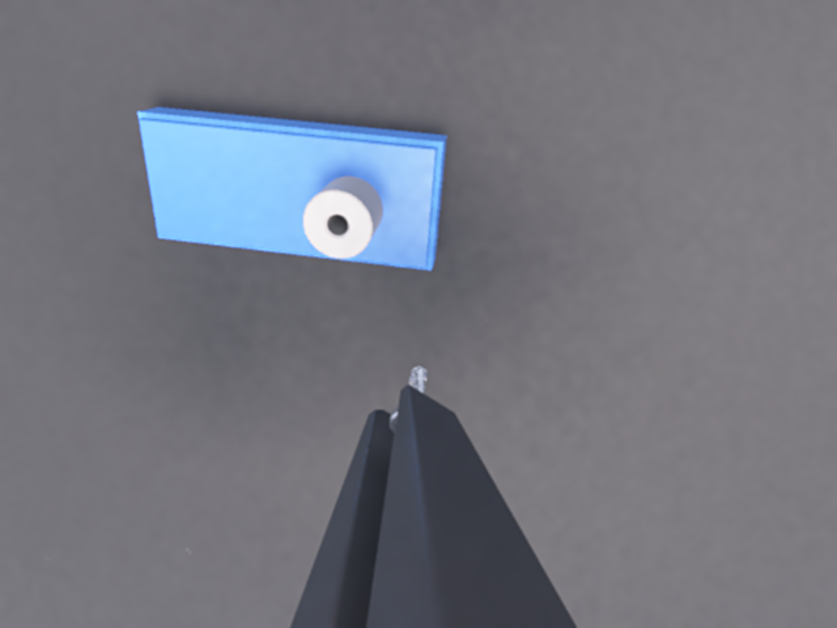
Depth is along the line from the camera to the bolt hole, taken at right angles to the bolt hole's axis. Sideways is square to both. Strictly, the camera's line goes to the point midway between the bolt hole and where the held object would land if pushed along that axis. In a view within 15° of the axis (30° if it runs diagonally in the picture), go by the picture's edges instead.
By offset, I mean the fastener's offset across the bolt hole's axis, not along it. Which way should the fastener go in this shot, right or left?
It should go left.
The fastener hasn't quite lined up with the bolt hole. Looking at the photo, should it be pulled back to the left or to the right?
It should be pulled back to the left.
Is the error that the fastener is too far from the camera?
Yes
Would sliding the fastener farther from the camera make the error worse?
Yes
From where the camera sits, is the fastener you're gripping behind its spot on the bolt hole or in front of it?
Behind
